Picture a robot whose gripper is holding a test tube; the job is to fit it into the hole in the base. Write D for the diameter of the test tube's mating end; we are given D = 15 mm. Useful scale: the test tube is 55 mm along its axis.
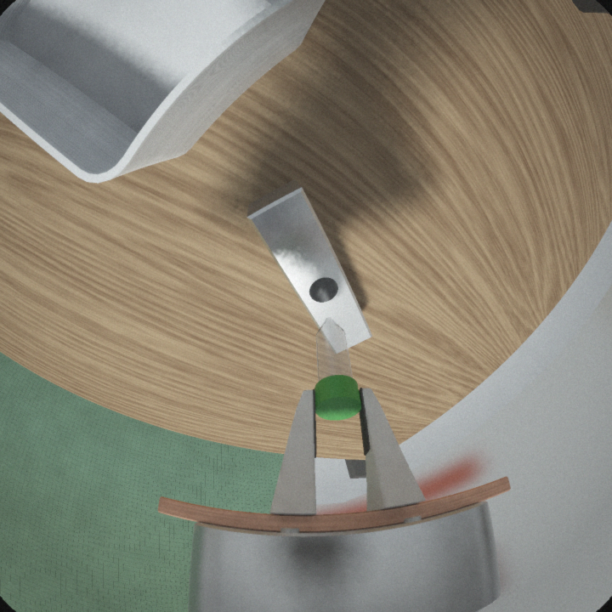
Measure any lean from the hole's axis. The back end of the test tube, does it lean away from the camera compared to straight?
No

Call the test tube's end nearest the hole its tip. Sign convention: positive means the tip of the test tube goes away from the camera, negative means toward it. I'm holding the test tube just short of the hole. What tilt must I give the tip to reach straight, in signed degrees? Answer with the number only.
-4

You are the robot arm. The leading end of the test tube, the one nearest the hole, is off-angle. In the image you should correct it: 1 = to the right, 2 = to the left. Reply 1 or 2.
2

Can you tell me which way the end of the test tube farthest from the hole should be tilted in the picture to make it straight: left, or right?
Right

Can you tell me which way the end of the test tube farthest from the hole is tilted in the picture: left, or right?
Left

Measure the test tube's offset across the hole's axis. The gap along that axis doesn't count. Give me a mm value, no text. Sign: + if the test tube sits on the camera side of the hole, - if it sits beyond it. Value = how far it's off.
-10.2

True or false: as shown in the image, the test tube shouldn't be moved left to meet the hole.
True

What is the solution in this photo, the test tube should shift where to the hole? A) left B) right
B

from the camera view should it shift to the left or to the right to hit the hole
to the right
